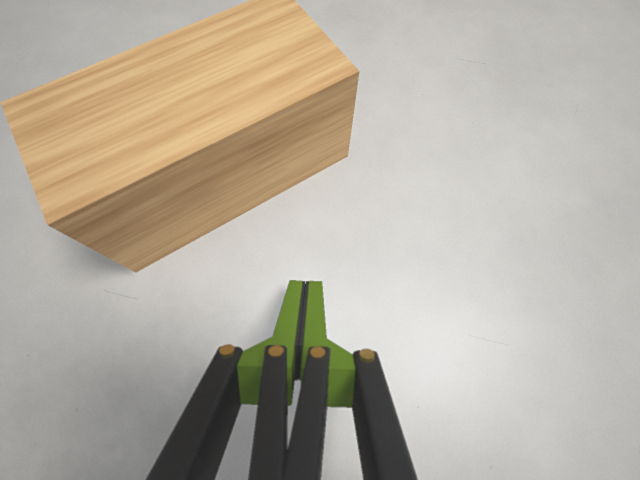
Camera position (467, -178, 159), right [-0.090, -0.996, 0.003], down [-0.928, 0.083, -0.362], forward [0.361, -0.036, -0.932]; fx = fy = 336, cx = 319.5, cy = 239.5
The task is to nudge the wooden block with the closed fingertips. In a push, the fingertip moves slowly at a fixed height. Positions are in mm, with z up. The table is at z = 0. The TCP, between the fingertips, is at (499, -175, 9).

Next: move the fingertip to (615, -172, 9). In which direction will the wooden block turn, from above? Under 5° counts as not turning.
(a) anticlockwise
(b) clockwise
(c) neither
a
